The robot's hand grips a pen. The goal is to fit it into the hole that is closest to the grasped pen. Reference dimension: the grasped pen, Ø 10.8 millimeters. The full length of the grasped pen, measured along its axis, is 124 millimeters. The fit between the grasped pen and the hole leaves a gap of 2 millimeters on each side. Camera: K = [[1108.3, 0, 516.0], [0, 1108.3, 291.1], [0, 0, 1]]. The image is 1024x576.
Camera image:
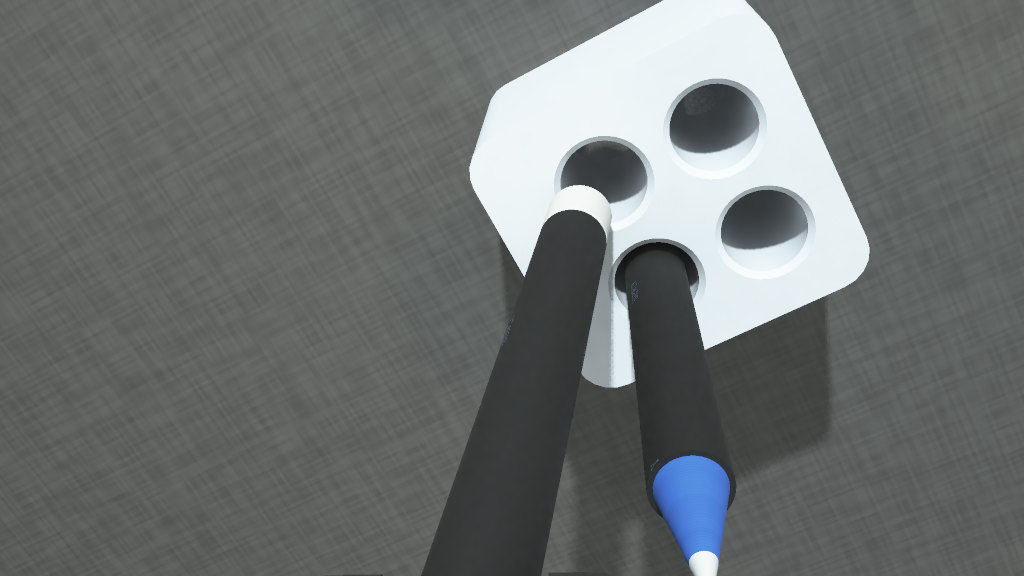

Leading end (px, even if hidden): (580, 213)
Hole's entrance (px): (604, 184)
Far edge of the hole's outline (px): (605, 226)
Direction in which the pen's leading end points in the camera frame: [0.15, -0.42, 0.89]
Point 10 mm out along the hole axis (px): (605, 203)
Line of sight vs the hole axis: 17°
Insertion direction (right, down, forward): [0.05, -0.39, 0.92]
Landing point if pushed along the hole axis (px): (580, 210)
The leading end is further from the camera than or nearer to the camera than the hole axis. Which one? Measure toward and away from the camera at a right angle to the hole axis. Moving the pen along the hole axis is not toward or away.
Further
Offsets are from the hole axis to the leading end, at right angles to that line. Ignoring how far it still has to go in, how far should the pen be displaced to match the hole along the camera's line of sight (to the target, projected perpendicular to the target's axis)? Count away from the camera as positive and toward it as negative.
-4.4 mm
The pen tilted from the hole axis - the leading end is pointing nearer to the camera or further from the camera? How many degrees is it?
2° nearer
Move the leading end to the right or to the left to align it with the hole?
Right
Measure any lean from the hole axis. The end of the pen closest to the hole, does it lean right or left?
It leans right.
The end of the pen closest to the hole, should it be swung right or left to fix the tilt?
It should be swung left.
